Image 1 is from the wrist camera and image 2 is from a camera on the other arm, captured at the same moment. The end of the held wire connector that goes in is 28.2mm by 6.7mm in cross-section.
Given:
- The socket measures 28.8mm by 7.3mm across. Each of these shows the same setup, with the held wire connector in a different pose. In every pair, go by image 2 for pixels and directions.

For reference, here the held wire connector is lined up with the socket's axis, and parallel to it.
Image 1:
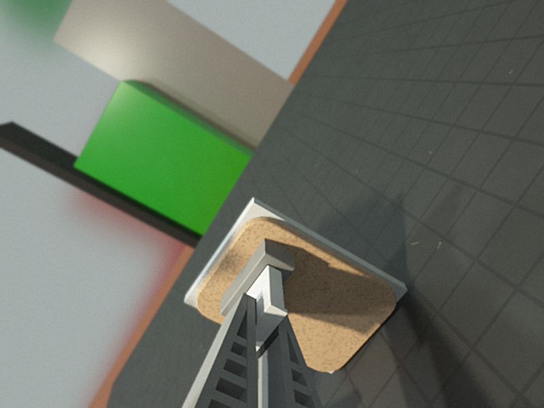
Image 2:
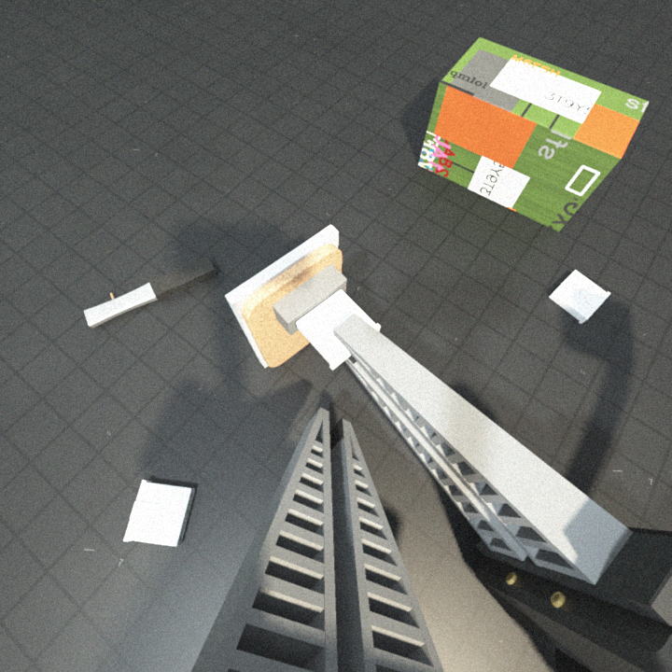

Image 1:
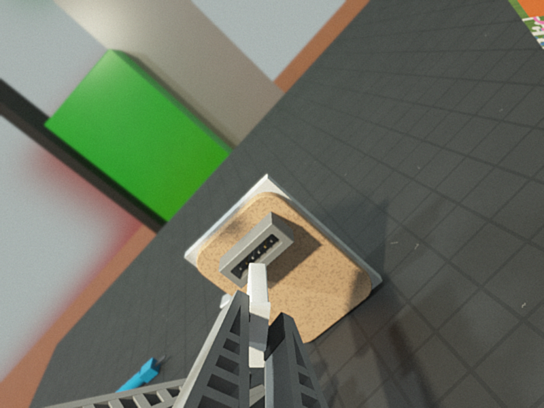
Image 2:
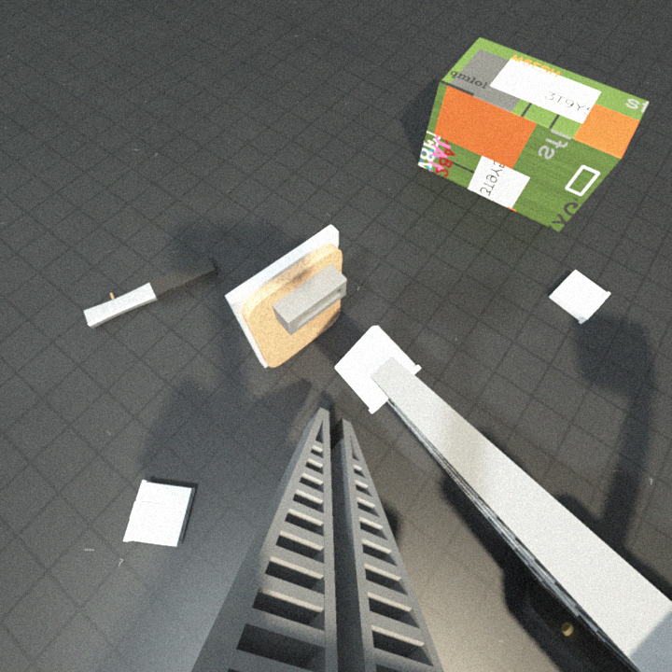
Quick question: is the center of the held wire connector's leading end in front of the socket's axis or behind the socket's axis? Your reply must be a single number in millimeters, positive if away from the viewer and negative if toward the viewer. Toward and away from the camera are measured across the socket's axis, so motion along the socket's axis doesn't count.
-0.3
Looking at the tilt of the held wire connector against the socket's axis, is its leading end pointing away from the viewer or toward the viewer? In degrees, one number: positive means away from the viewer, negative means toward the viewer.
-2
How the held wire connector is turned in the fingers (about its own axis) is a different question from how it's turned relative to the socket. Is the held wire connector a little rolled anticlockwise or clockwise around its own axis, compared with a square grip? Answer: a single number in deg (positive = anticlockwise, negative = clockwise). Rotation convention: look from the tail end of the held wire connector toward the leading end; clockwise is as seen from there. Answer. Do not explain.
28
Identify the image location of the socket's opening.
[318, 308]
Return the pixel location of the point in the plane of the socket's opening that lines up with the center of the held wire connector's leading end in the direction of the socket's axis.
[318, 307]

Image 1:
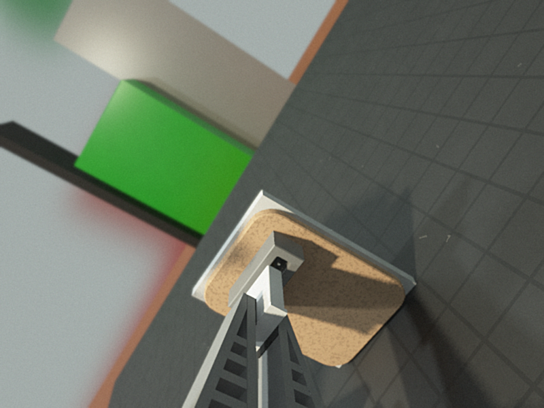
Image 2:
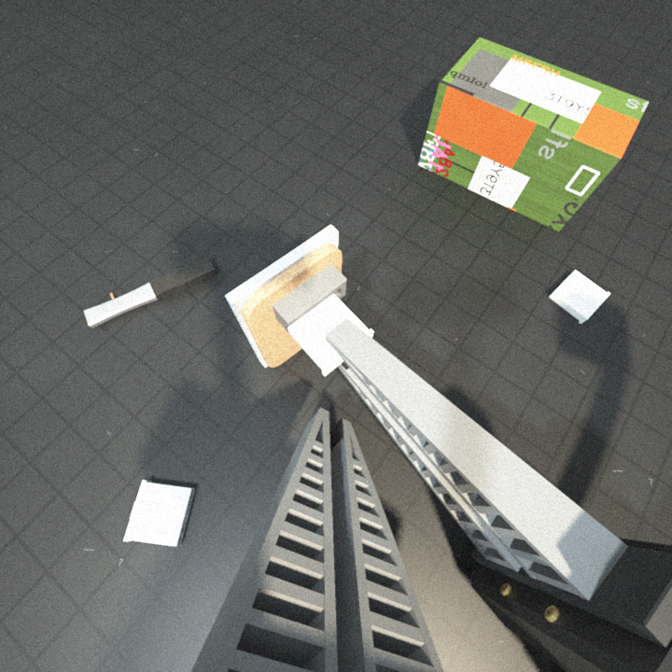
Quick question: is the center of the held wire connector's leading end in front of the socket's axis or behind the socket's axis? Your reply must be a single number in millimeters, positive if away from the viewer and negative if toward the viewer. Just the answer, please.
-2.6
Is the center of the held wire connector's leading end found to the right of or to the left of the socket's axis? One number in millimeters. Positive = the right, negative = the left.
-4.3
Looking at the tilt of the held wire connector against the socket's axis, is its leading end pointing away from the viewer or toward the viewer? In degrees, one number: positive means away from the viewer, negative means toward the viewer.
0
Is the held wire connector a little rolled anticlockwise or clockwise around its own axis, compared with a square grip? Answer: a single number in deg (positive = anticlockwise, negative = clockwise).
0
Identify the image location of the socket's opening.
[318, 308]
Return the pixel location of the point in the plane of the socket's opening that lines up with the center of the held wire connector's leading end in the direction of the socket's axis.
[310, 312]

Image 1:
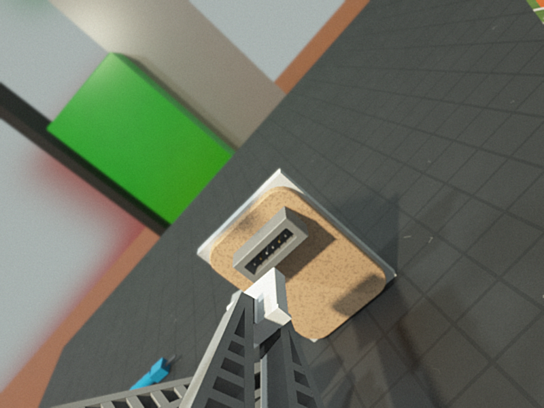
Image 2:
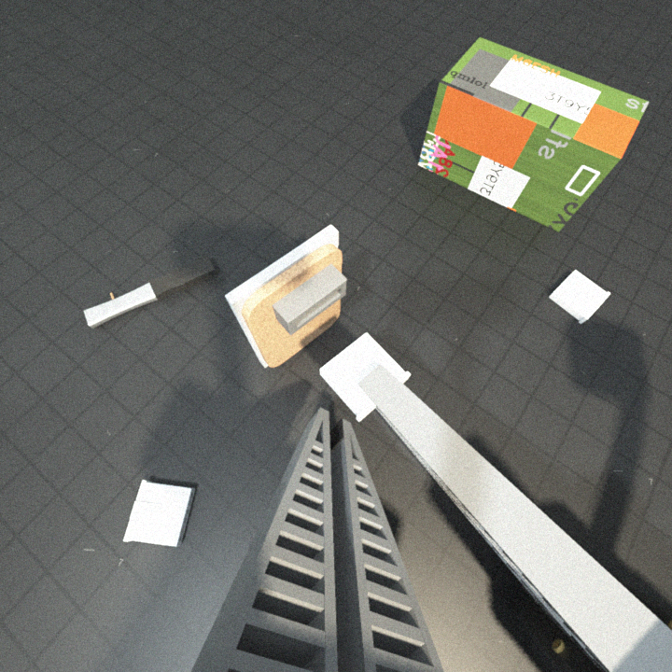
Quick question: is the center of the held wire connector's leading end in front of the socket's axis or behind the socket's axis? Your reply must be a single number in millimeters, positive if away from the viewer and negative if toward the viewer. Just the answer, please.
-4.6
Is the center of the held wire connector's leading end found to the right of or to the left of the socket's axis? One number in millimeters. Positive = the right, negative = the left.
-6.1
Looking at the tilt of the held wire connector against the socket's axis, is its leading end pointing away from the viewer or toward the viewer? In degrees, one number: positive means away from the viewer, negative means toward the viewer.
0
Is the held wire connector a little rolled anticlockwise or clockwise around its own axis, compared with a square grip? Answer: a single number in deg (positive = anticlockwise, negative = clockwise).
-12
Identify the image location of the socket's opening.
[318, 308]
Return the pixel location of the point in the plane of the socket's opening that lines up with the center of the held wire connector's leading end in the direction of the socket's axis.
[307, 313]

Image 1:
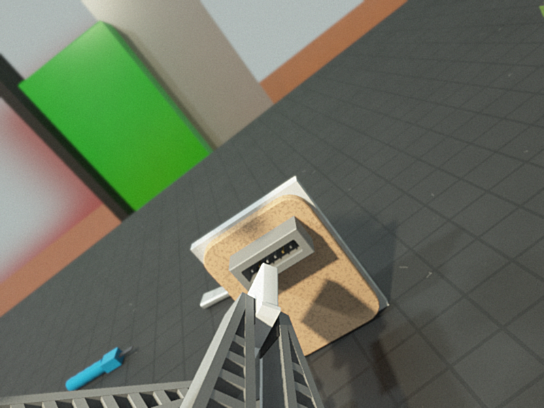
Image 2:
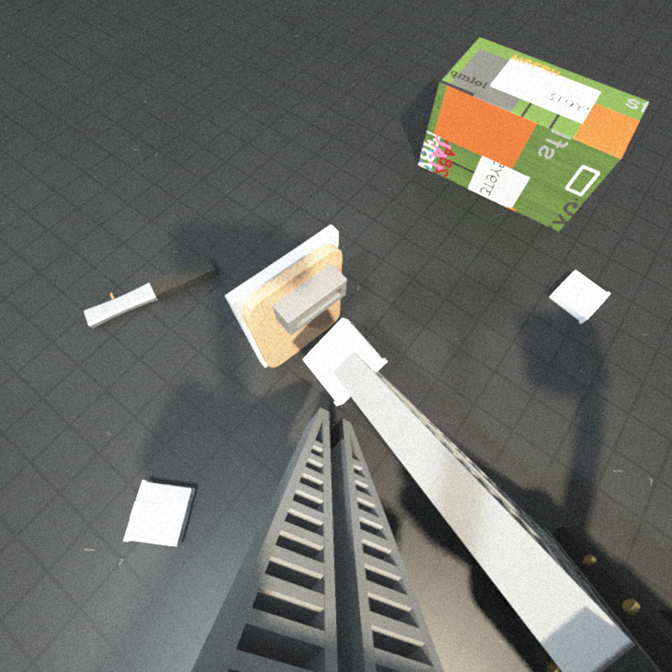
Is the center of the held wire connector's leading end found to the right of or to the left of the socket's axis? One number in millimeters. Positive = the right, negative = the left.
-8.1
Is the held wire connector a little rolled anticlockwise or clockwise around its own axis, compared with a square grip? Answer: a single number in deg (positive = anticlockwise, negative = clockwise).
11
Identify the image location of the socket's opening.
[318, 308]
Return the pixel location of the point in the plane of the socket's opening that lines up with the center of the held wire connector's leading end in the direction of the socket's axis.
[305, 318]
